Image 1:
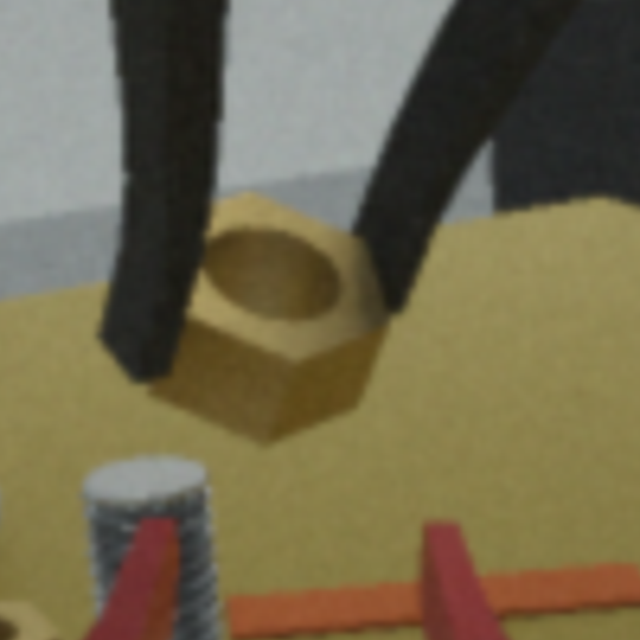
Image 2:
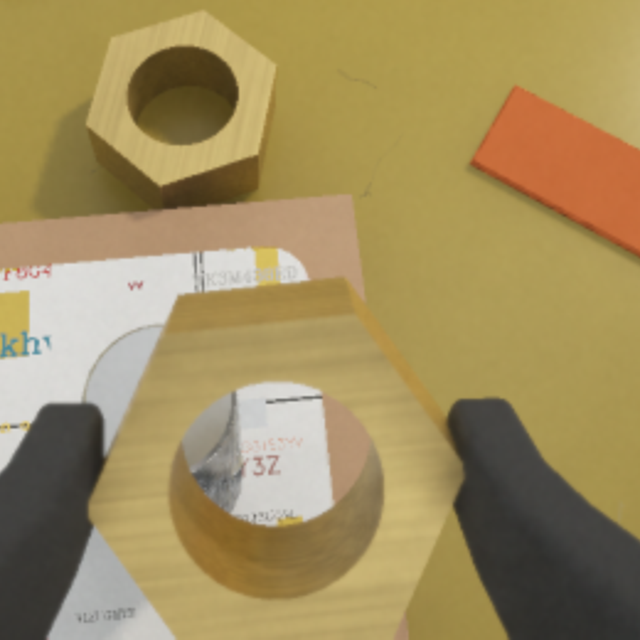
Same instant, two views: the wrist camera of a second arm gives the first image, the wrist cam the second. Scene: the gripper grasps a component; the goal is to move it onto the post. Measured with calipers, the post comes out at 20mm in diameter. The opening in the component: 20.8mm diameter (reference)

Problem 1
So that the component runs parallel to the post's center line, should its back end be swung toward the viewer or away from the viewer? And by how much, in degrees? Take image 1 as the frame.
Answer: Away, 27 deg

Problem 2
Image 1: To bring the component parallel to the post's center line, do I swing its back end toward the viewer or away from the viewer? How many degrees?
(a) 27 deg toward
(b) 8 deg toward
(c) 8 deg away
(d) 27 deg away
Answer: d

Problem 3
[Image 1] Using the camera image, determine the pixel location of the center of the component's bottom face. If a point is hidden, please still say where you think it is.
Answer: [244, 359]

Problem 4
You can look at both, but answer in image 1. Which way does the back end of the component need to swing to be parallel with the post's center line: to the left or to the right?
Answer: Left

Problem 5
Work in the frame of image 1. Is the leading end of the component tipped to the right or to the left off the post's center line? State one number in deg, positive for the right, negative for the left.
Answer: -16

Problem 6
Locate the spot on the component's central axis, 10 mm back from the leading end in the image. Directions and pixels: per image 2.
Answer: [276, 463]

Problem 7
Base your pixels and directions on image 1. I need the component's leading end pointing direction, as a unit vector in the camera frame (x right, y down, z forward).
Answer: [-0.24, 0.67, 0.70]

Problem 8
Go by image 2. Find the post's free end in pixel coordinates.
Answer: [158, 399]

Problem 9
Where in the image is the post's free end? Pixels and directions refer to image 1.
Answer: [145, 477]

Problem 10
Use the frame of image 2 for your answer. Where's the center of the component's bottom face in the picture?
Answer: [276, 430]

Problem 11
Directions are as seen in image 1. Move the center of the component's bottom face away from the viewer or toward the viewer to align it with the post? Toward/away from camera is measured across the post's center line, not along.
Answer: Toward

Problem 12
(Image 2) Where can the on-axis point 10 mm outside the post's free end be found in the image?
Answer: [152, 378]

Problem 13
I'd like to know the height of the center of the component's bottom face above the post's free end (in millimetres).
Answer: 16.7 mm

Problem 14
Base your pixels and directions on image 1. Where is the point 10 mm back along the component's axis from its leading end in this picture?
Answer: [260, 309]

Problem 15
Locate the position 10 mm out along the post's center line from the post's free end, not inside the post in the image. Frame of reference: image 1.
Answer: [139, 414]

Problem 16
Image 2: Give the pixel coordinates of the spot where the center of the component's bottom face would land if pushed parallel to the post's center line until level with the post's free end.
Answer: [275, 460]

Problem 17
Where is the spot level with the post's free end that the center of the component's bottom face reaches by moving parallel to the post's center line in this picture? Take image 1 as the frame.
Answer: [251, 465]

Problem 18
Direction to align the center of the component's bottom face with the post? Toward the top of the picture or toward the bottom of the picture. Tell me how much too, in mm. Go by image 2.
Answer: Up, 7.1 mm

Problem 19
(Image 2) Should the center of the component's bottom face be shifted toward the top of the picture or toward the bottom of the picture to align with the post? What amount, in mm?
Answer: Up, 7.1 mm
